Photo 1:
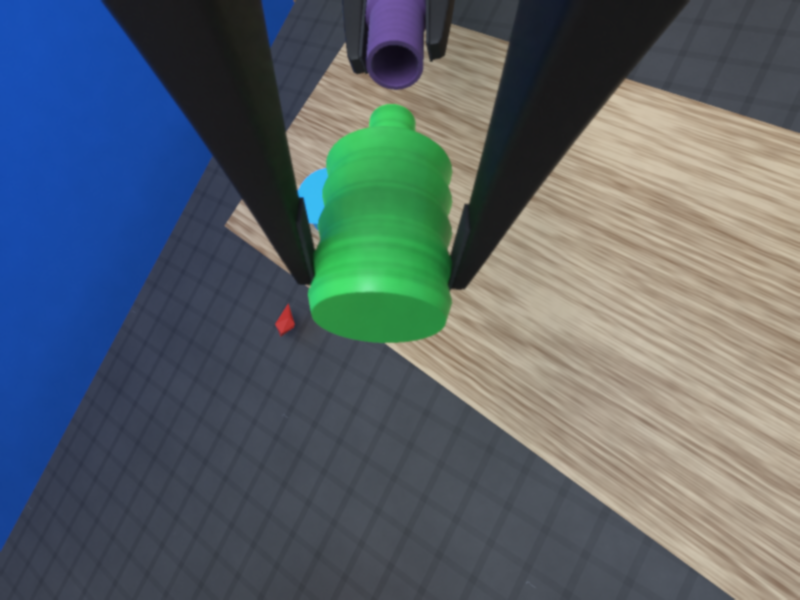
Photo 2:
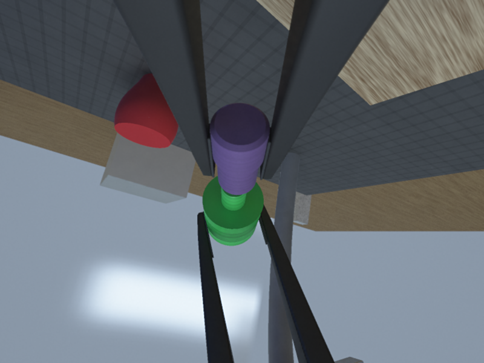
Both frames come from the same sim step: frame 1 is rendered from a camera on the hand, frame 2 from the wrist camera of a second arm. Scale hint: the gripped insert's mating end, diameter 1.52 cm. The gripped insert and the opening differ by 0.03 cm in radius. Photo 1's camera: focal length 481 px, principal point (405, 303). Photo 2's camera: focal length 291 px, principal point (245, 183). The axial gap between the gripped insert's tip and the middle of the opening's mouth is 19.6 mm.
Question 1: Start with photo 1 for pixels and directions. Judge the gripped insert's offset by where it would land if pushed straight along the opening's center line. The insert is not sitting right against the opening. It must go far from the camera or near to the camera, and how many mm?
Near to the camera, by 4.8 mm.
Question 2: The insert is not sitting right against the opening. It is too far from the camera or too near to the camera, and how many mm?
Too far from the camera, by 4.8 mm.
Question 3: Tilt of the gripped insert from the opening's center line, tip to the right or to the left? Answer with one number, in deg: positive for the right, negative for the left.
1
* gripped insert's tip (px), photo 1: (392, 121)
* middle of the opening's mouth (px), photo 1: (394, 66)
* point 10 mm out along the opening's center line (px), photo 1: (394, 88)
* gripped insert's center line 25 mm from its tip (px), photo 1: (388, 182)
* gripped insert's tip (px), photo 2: (234, 185)
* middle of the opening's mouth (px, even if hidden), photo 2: (237, 177)
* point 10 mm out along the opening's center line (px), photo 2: (236, 185)
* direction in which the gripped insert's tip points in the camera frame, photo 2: [0.07, -0.42, -0.90]
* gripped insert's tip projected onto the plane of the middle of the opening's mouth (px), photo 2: (235, 169)
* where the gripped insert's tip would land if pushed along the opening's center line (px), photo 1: (394, 78)
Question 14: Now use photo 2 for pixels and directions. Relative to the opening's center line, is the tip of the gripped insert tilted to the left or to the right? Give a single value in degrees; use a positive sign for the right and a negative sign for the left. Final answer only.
1
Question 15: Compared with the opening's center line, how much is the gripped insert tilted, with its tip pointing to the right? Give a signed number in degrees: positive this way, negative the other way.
1
